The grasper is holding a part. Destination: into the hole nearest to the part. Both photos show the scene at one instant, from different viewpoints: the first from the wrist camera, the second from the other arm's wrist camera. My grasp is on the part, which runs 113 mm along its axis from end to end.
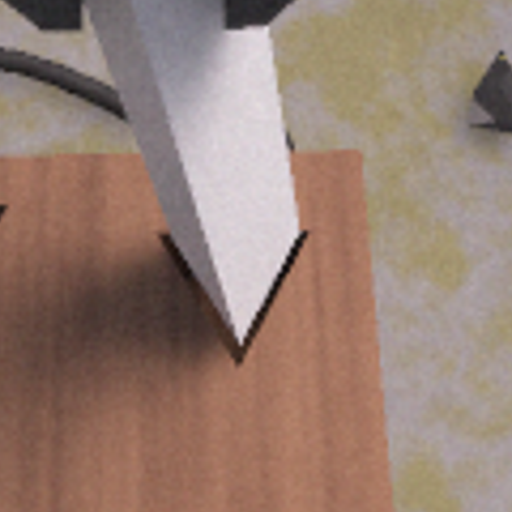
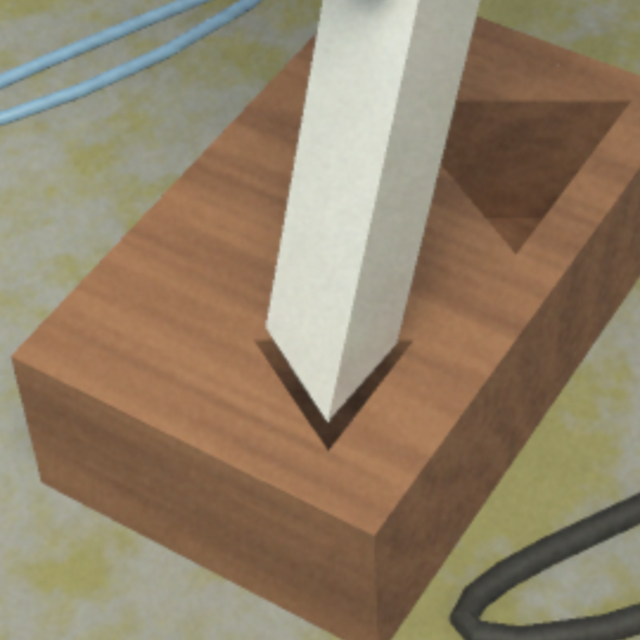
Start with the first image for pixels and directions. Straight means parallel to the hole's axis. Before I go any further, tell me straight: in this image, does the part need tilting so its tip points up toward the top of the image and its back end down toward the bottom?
Yes
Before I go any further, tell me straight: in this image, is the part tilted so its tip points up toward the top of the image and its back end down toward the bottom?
No
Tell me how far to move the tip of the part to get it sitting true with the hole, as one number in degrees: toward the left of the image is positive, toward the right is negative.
8°
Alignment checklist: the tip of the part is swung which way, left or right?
right
